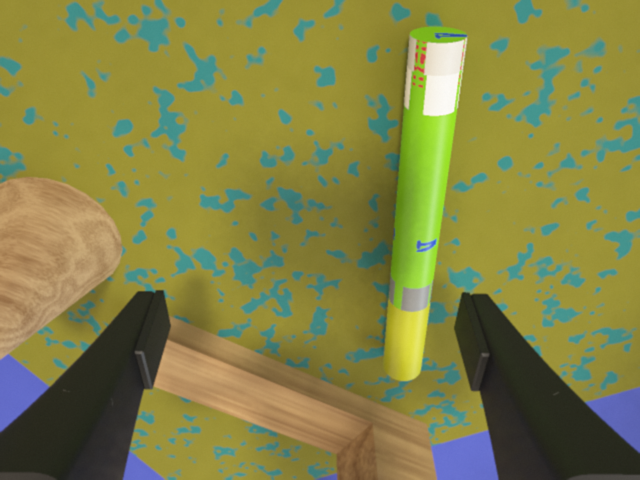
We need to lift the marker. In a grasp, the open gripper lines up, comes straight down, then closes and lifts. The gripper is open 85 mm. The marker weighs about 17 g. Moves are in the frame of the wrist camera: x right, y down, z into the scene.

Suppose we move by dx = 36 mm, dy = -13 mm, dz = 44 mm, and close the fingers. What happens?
It's held firmly, and lifts cleanly.
